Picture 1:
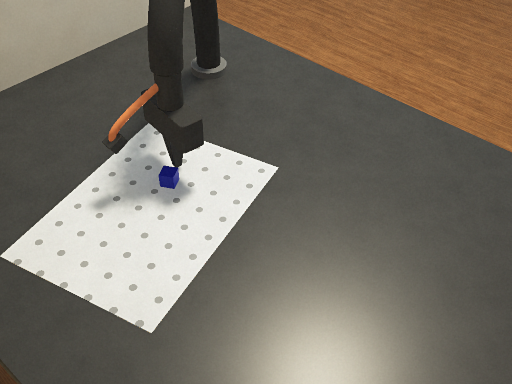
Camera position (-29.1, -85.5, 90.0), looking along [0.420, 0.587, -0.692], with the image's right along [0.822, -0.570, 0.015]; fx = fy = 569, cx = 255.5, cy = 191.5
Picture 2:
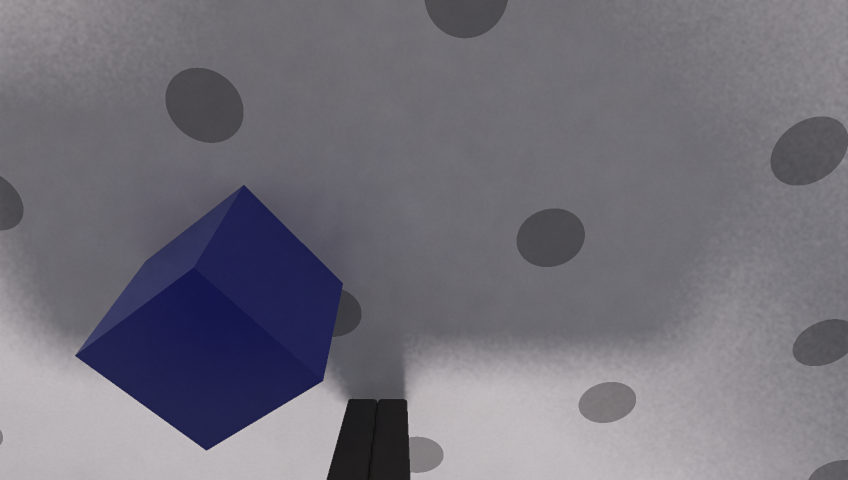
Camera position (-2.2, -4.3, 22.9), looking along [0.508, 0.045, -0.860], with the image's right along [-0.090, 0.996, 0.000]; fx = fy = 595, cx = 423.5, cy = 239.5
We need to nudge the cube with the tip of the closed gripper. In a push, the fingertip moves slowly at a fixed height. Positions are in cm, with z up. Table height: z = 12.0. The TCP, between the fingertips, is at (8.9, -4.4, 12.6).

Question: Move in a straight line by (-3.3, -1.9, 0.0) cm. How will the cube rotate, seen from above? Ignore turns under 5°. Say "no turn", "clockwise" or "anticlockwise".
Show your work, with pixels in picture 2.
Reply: The push goes from (378, 416) to (295, 302).
In picture 2, it goes mostly up.
The center of mass is at (225, 315). Projected to the push's height, it's at (237, 289).
The push's line passes right of the center of mass.
Pushing up, right of the center of mass, turns it counterclockwise.
Answer: anticlockwise
